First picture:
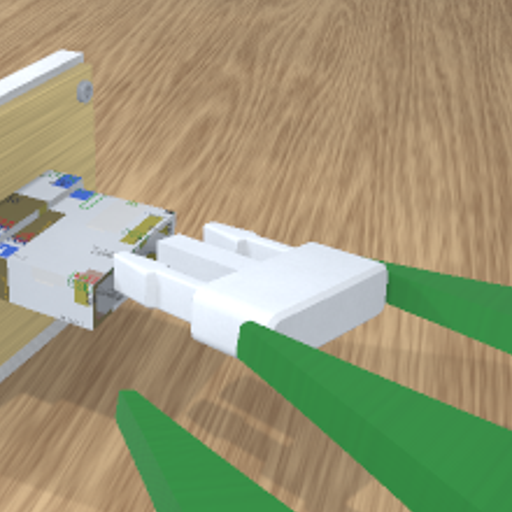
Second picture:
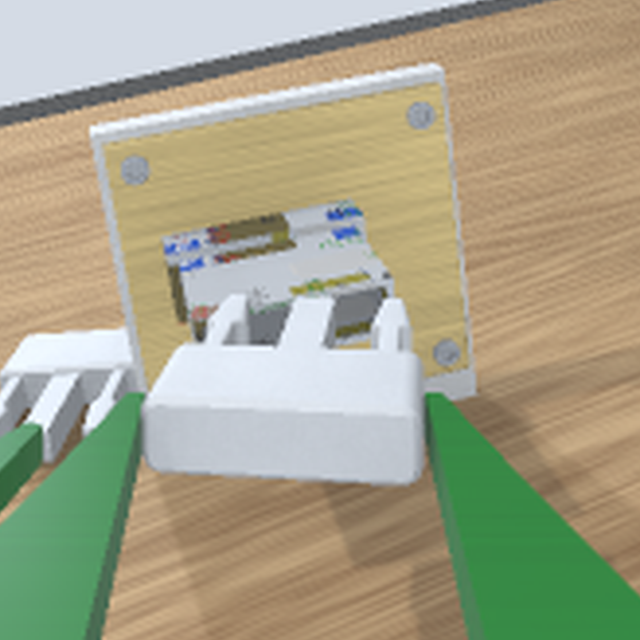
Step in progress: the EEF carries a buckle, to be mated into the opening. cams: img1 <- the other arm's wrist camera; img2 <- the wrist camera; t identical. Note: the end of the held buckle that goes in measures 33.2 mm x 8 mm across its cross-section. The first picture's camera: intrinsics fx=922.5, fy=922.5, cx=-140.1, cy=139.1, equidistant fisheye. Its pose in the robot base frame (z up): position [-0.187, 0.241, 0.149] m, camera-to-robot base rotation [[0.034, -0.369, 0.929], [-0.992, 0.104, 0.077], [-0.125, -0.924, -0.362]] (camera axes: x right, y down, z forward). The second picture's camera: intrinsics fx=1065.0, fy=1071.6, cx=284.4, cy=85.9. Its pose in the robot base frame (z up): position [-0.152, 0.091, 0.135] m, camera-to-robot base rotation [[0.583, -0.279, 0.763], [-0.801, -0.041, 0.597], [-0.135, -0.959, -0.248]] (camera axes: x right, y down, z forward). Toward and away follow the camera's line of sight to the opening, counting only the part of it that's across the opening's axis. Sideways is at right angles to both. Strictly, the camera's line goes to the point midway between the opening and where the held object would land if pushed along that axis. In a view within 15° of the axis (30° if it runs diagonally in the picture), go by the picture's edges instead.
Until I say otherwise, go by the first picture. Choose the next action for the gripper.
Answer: Swing the buckle's rear end 4.0 degrees toward the top of the picture and 19.2 degrees to the far side, pivoting on its leading end. Roll it 7.0 degrees counterclockwise, as seen from its rear end. Move the buckle 4 mm toward the bottom of the picture. Then guide it straight in.
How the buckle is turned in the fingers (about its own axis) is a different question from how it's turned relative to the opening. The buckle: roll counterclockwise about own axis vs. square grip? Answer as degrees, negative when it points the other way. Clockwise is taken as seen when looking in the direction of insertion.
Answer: 1.1
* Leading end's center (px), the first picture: [166, 254]
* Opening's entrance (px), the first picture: [136, 268]
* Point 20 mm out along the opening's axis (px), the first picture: [220, 291]
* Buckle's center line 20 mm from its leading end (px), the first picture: [234, 280]
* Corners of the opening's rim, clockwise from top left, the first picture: [96, 287], [172, 219], [171, 251], [96, 322]
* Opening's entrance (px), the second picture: [298, 326]
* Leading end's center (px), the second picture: [316, 318]
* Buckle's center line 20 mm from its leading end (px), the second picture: [301, 365]
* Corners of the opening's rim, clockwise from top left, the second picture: [201, 325], [386, 285], [391, 328], [208, 368]
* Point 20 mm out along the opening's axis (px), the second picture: [324, 381]
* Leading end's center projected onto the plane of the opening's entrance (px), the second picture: [308, 304]
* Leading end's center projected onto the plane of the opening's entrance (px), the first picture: [142, 248]
